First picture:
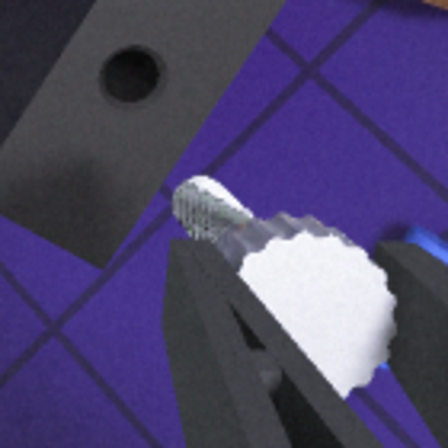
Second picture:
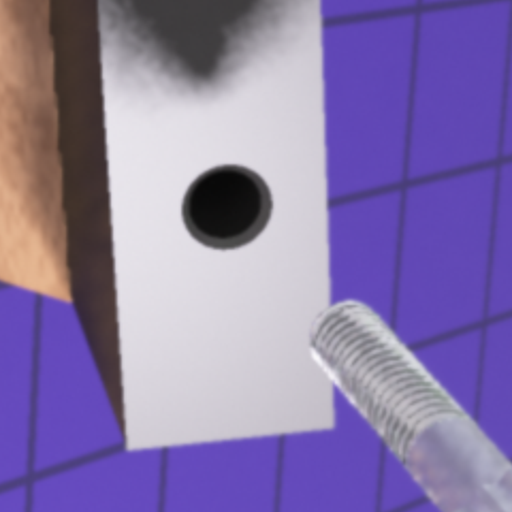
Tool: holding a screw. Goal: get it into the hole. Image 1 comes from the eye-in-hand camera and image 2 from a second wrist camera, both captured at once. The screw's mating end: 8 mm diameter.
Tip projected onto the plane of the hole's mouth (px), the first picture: [113, 89]
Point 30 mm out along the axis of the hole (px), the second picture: [286, 301]

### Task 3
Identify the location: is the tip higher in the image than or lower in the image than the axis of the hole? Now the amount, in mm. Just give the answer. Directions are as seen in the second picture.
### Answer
Higher, 3.4 mm
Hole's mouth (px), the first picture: [133, 78]
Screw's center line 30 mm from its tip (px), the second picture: [479, 491]
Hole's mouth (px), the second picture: [227, 207]
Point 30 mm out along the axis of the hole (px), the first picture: [187, 146]

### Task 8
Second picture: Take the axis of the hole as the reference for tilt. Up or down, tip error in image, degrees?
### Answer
Up 5°

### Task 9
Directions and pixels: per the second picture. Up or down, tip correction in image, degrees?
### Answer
Down 5°
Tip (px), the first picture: [199, 203]
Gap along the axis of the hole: 46.1 mm
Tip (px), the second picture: [342, 332]
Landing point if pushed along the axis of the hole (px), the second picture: [240, 182]
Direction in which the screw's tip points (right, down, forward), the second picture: [-0.18, -0.36, 0.92]

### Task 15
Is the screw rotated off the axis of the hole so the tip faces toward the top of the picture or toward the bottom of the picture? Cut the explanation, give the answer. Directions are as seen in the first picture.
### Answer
Down

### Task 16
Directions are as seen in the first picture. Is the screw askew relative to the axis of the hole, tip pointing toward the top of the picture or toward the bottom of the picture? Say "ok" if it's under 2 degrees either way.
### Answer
Down
